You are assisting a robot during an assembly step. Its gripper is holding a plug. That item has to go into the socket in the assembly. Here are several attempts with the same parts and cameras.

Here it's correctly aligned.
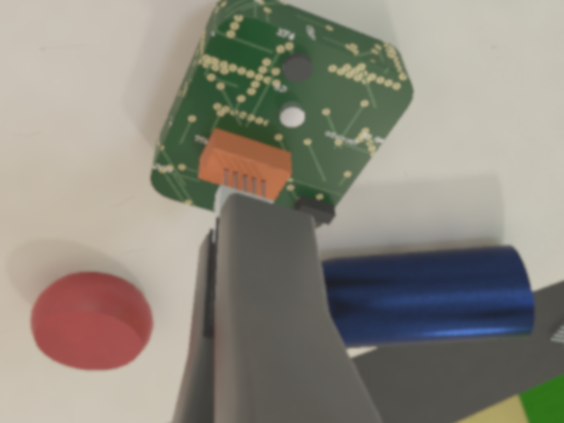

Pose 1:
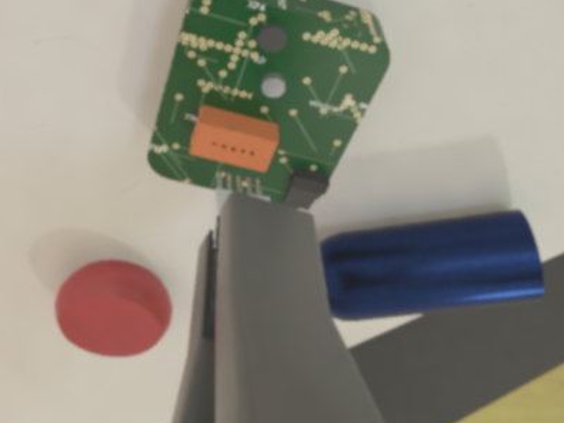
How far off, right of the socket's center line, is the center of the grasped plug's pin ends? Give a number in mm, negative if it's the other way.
+2
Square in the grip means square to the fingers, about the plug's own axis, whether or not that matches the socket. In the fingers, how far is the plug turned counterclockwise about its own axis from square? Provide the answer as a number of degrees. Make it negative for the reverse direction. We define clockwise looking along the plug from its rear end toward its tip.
+4.5
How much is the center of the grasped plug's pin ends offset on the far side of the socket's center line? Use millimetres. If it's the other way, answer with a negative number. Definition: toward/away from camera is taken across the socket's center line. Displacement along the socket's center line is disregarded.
+2
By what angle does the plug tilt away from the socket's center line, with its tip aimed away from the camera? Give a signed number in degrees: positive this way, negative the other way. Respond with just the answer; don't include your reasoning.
-1.4
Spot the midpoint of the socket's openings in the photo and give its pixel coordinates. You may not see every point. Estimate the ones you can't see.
(233, 149)
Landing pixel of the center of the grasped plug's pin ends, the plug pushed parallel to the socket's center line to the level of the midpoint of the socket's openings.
(239, 154)

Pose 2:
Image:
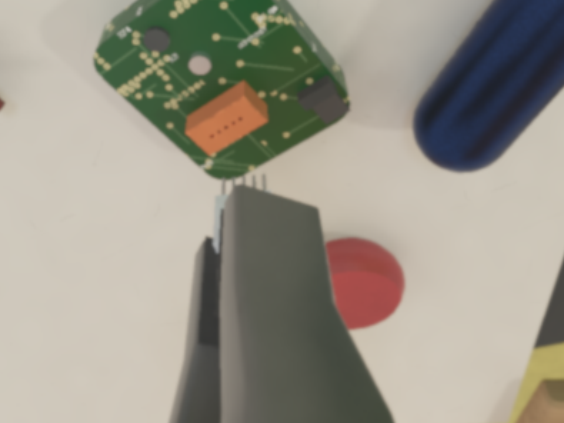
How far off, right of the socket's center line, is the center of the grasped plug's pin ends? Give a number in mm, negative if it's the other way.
+5
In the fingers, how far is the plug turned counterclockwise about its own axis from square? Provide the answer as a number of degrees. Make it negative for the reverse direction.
+30.4
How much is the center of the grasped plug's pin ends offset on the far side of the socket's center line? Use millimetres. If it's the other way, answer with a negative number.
-2
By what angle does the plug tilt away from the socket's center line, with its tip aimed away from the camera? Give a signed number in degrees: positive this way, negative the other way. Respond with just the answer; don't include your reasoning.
+0.7
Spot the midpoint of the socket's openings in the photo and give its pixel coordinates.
(226, 127)
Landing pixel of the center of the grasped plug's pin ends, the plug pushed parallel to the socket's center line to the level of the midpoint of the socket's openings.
(244, 124)

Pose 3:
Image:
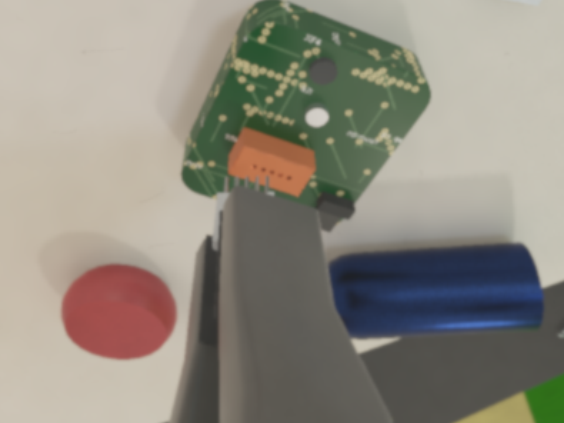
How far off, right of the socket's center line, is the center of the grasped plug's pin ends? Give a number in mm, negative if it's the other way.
-6
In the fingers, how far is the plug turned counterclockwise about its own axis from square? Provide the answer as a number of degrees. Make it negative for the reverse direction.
+26.0
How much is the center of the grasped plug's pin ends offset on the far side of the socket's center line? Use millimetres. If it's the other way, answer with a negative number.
-6
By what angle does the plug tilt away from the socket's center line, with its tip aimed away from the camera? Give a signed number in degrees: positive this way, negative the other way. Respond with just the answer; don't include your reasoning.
+0.7
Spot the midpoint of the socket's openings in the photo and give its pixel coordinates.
(271, 172)
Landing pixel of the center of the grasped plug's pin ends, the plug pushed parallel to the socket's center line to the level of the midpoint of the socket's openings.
(247, 155)

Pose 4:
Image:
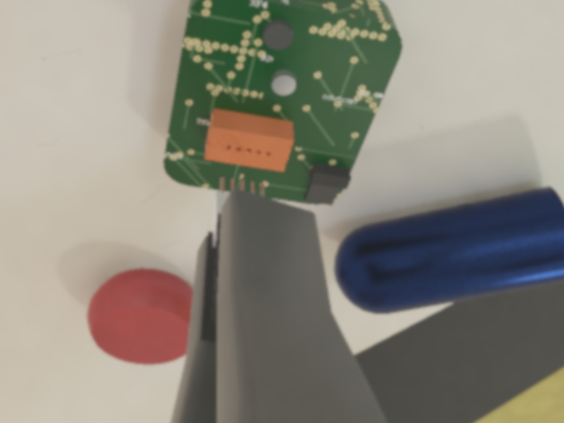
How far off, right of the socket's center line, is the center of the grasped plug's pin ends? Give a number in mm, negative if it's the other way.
-2
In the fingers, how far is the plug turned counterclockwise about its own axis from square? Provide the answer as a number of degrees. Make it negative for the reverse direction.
+11.4
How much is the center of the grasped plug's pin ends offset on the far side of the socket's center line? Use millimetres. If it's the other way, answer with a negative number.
+5
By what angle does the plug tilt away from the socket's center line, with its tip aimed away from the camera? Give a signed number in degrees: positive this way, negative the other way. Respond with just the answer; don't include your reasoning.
+4.7
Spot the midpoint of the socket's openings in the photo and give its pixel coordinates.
(248, 151)
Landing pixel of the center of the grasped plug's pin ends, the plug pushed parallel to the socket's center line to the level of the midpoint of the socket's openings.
(242, 166)
